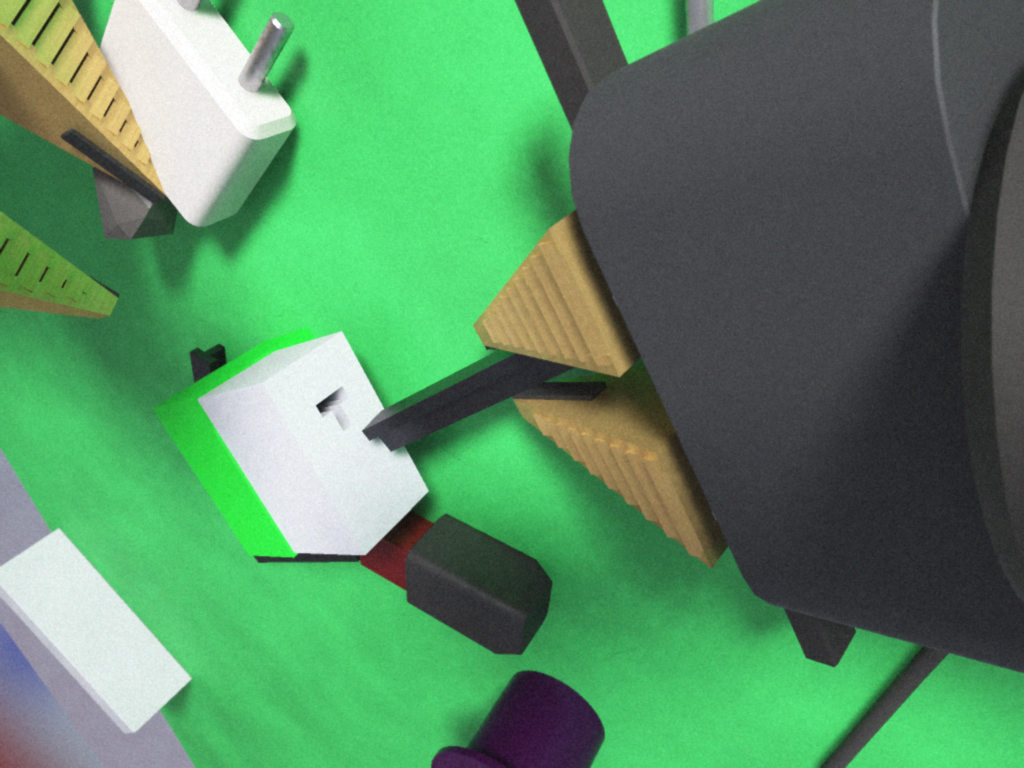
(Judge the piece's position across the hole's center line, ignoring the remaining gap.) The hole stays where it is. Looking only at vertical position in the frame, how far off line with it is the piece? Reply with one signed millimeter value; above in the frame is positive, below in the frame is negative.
-6.5 mm
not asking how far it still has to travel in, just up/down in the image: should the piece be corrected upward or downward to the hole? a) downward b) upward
b
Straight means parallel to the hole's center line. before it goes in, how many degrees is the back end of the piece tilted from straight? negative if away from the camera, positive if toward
-3°
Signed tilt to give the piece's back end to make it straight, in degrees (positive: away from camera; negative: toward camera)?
-3°
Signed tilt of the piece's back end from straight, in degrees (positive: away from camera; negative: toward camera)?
+3°
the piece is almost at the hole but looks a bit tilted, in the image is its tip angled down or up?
its tip is angled down.
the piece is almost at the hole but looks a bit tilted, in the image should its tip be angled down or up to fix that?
its tip should be angled up.
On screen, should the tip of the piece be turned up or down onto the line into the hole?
up
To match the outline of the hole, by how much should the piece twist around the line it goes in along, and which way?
Clockwise, 4°.
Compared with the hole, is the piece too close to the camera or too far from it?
Too far
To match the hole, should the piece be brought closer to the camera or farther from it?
Closer
